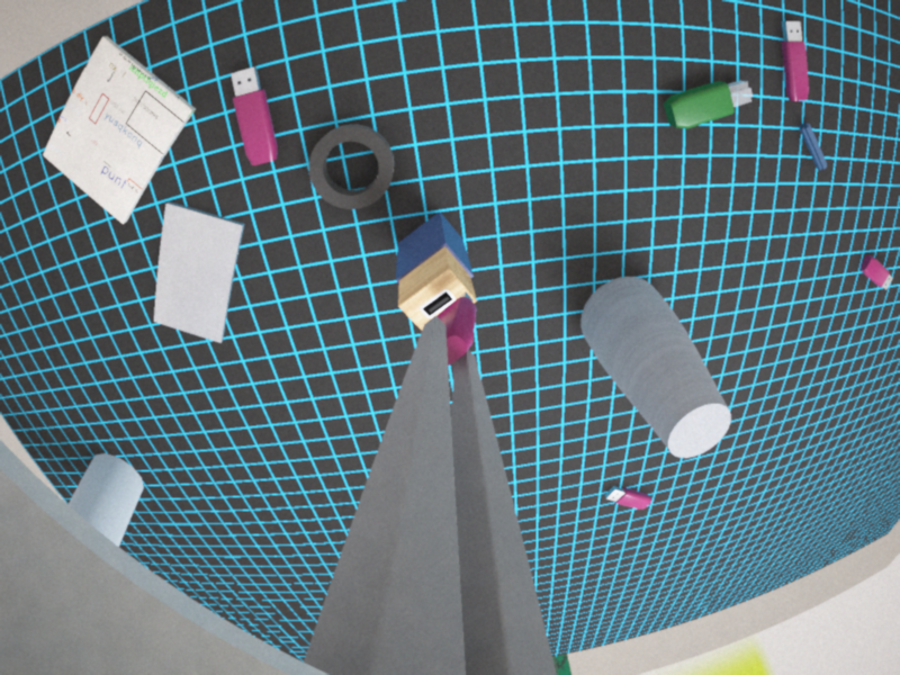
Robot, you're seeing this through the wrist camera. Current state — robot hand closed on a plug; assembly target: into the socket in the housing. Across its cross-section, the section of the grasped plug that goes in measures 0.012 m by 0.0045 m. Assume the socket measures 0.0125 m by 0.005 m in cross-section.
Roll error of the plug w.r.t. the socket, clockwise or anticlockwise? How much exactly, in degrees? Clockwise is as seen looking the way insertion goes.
Anticlockwise, 3 degrees
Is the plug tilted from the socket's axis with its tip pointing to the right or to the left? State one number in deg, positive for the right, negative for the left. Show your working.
Tip at x=457, y=305
30 mm back along its center line: x=451, y=332
If it were straight, that would be at x=465, y=348
The difference has a component of 11.8 px to the left
At about 3.06 px/mm, that's 11.8 / 3.06 = 3.9 mm
Its rear end leans asin(3.9 / 30) = 7° that way, so its tip points to the right
So: 7
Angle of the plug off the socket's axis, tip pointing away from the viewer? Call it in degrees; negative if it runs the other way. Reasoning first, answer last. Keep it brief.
Tip at x=457, y=305
30 mm back along its center line: x=451, y=332
If it were straight, that would be at x=465, y=348
The difference has a component of 16.6 px toward the viewer
At about 2.56 px/mm, that's 16.6 / 2.56 = 6.5 mm
Its rear end leans asin(6.5 / 30) = 13° that way, so its tip points away from the viewer
So: 13
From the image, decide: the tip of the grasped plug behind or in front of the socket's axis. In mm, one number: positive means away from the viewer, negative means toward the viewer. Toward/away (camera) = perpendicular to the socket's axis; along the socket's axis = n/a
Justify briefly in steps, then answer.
Tip at x=457, y=305, socket at x=437, y=304
Gap along the axis ≈ 7.9 mm
Pushed straight in, it lands at x=455, y=295
Its miss has a component of 5.7 px toward the viewer
Scale that way ≈ 2.21 px/mm
Offset = 5.7 / 2.21 = 2.6 mm
So: -2.6
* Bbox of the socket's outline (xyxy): [421, 290, 453, 316]
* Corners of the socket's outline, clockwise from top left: x=421, y=308, x=446, y=290, x=453, y=299, x=429, y=316
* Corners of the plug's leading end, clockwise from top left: x=442, y=310, x=465, y=291, x=473, y=299, x=449, y=318
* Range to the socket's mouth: 19.3 cm
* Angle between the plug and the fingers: 7 degrees
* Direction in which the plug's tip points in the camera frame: [0.08, -0.36, 0.93]
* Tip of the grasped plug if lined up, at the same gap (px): x=438, y=313
